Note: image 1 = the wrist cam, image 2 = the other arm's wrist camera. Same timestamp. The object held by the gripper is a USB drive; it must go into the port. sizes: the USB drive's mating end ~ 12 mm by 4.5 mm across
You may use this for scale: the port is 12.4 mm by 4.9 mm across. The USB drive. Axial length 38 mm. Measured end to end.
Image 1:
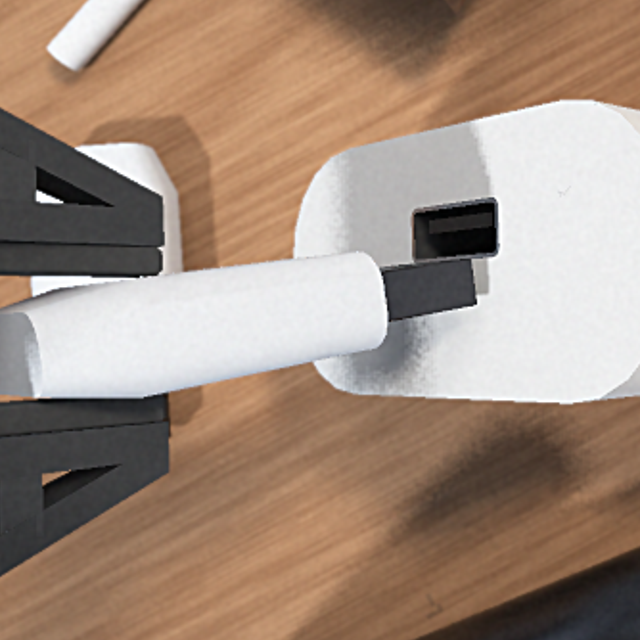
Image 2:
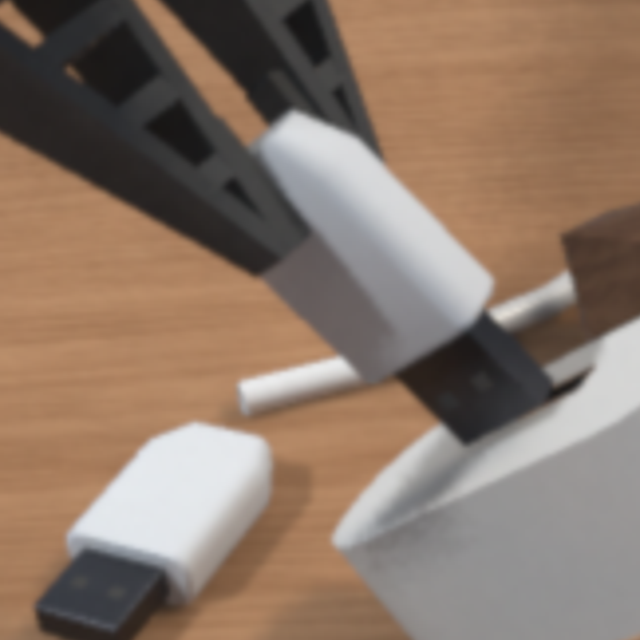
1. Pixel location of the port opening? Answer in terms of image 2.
(544, 399)
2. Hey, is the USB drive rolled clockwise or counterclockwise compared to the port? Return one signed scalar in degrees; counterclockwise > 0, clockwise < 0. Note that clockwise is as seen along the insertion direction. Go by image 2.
0
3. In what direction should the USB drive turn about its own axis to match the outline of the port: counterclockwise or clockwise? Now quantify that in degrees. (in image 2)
0°
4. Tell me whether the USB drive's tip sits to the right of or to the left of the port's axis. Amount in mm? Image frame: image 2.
3.9 mm left
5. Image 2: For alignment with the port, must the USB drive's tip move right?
yes
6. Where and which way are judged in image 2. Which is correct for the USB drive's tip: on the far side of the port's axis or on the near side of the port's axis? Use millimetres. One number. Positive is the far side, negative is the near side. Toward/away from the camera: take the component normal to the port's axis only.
-3.5
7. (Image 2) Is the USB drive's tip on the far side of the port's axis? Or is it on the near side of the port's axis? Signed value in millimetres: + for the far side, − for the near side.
-3.5
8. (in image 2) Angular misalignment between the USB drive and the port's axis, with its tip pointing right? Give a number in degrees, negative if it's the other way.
6
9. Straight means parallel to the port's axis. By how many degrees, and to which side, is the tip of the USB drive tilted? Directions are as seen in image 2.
6° to the right
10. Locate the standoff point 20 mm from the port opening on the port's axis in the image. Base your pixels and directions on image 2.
(428, 249)
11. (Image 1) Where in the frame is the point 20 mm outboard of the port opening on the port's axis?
(269, 220)
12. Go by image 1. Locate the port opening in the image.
(453, 231)
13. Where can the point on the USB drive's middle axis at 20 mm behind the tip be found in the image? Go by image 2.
(376, 280)
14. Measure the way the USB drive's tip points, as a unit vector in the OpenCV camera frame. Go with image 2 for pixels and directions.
[0.68, 0.65, 0.34]
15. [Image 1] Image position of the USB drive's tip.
(436, 284)
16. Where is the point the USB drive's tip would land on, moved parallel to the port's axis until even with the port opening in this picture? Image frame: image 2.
(519, 428)
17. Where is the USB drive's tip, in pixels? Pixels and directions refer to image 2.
(509, 415)
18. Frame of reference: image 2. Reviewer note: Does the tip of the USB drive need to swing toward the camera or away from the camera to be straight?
The tip needs to swing 5° toward the camera.
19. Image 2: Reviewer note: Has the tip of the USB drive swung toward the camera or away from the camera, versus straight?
The tip has swung 5° away from the camera.
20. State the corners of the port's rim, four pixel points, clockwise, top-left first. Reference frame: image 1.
(414, 212), (495, 201), (496, 252), (415, 260)
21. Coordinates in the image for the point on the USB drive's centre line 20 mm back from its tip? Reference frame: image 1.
(247, 315)
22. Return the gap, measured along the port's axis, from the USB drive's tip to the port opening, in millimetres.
1.7
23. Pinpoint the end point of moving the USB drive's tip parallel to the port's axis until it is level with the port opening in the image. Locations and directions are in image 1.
(450, 284)
